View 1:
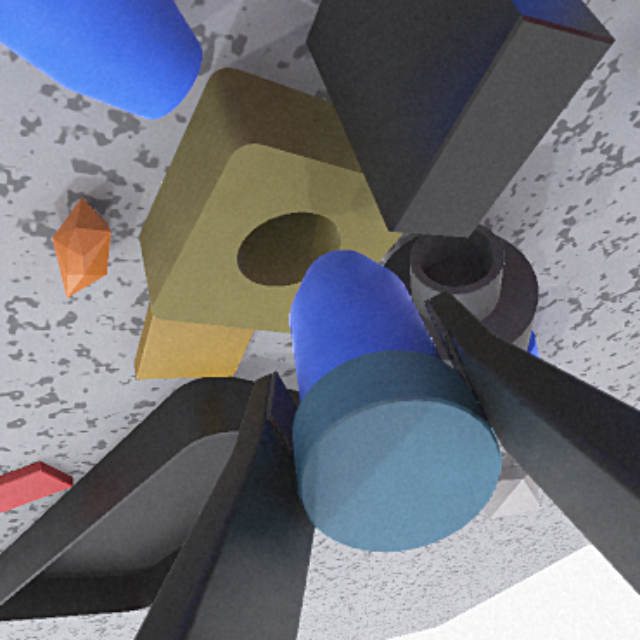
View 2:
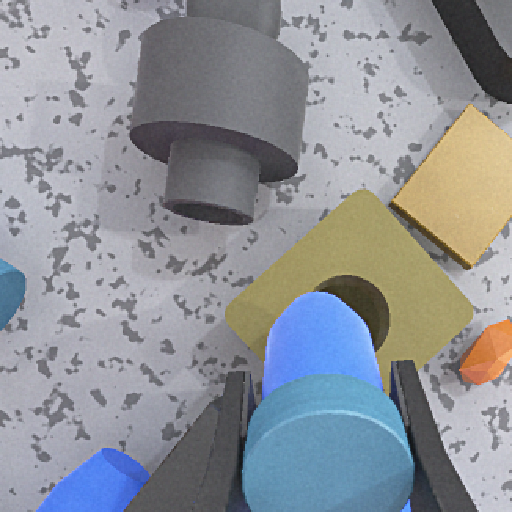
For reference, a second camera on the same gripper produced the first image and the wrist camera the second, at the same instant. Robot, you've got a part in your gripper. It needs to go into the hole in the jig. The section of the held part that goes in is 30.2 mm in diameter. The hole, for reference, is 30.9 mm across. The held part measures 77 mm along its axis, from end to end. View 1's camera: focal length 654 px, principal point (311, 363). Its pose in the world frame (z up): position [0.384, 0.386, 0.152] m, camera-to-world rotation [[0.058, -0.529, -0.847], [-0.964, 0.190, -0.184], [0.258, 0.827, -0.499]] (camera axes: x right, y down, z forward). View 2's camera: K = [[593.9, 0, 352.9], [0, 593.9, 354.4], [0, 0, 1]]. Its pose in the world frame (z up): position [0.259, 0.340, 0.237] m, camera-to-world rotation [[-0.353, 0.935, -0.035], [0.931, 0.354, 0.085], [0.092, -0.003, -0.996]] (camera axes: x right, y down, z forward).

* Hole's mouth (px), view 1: (289, 251)
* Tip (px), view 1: (341, 285)
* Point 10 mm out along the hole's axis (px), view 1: (298, 278)
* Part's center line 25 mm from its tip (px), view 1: (355, 331)
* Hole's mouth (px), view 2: (346, 319)
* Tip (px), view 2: (317, 322)
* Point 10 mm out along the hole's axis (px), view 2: (349, 317)
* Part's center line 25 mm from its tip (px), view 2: (320, 360)
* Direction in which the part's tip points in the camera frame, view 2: [-0.08, -0.47, 0.88]
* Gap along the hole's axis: 19.7 mm
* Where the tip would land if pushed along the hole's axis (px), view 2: (315, 325)
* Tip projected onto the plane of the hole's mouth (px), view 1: (321, 232)
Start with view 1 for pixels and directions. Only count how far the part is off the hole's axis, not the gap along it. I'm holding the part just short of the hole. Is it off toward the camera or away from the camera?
It's off toward the camera.
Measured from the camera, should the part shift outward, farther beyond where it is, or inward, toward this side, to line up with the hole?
Outward
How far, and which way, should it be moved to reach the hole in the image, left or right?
10.5 mm left
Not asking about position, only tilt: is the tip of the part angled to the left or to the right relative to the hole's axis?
Right
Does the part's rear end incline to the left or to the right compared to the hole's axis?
Left
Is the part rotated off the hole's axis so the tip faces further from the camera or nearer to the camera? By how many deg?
27.9° further
